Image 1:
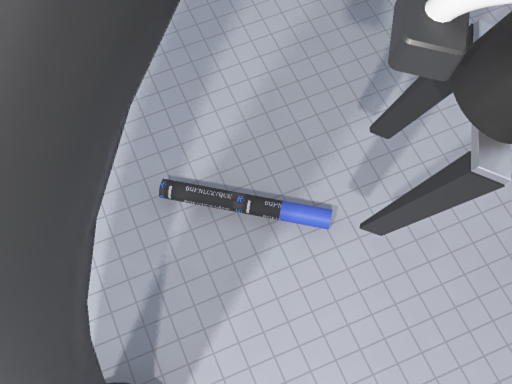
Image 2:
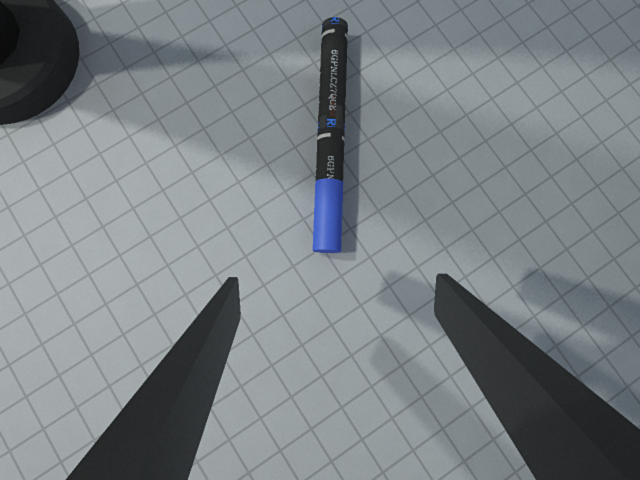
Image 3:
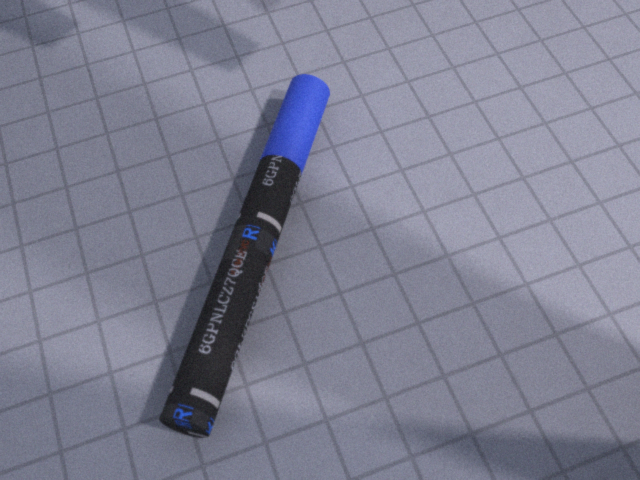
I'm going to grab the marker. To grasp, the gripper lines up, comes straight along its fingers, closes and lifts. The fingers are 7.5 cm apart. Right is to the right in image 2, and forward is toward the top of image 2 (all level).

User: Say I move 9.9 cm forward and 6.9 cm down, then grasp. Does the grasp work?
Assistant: Yes

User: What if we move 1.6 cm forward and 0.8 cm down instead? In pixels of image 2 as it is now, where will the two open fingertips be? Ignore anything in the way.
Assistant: [244, 256] and [427, 253]

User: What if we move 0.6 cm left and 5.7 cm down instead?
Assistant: [247, 298] and [390, 295]

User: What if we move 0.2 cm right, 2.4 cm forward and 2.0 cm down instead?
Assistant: [252, 241] and [422, 238]
